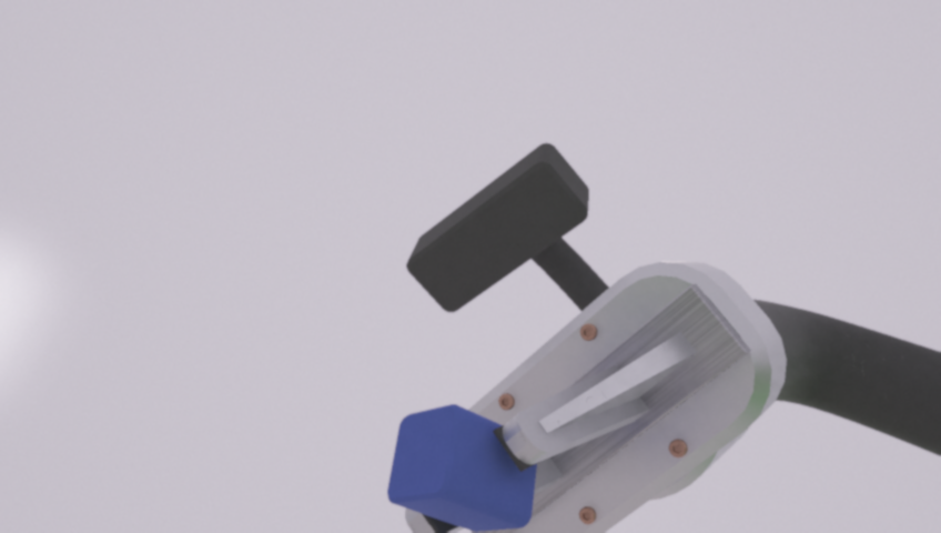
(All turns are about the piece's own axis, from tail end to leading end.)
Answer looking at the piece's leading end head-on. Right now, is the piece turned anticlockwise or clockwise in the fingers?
Clockwise
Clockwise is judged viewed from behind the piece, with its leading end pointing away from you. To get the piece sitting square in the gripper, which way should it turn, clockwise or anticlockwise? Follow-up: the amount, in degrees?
Clockwise, 28 deg
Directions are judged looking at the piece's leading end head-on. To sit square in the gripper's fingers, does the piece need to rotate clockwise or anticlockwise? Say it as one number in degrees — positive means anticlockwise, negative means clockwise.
28
